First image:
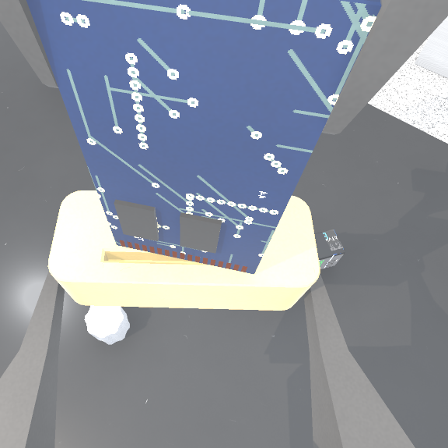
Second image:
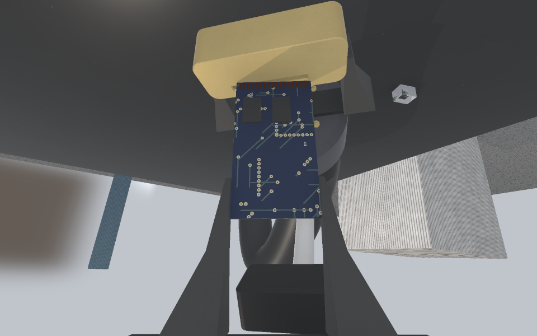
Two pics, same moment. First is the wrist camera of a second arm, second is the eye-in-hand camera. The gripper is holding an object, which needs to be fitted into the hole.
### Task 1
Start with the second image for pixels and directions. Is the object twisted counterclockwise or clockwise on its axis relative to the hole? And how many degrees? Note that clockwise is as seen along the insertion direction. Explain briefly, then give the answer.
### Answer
Across its tip, its midline runs from (236, 83) to (310, 81)
Matched to the hole, that would run from (238, 88) to (310, 76)
So it's rolled about 11° clockwise
=> 11° clockwise

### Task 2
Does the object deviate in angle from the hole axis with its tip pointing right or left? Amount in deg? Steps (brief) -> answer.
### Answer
Tip at (273, 82)
50 mm back along its center line: (274, 176)
If it were straight, that would be at (275, 177)
The difference has a component of 0.1 px left
At about 2.33 px/mm, that's 0.1 / 2.33 = 0.0 mm
Its back end leans asin(0.0 / 50) = 0° that way
=> 0°

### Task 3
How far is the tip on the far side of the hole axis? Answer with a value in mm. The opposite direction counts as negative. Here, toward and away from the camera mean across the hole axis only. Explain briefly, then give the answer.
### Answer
The second image: tip at (273, 82), hole at (269, 82)
The first image: tip at (184, 257), hole at (176, 257)
Let g be the gap along the axis, d the offset away from the second image's camera, and s the offset to the right in the second image
s ≈ 2.2 mm
In the second image it looks -0.2 mm out along the axis: 0.77 g + 0.63 d - 0.01 s = -0.2
In the first image it looks -0.1 mm out along the axis: 0.4 g - 0.88 d - 0.26 s = -0.1
Solving: g = 0.2 mm, d = -0.5 mm
=> -0.5

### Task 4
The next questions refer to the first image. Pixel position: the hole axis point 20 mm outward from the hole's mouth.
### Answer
(174, 219)

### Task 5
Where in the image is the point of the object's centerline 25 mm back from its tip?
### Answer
(185, 206)

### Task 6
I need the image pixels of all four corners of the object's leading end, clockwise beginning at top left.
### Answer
(118, 240), (254, 269), (254, 274), (116, 245)

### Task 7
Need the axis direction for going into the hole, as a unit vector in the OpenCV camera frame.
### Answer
[0.00, 0.48, 0.88]

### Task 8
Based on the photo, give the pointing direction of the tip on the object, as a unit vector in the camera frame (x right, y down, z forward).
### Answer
[0.00, 0.48, 0.88]

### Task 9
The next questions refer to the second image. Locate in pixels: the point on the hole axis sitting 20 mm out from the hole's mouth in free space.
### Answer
(269, 117)

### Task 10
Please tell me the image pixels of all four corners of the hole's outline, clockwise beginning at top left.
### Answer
(232, 86), (306, 74), (307, 78), (234, 90)

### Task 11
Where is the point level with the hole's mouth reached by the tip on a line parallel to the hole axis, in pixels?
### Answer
(273, 82)

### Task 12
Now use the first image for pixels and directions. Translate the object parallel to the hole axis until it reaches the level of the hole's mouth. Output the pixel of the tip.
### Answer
(184, 257)
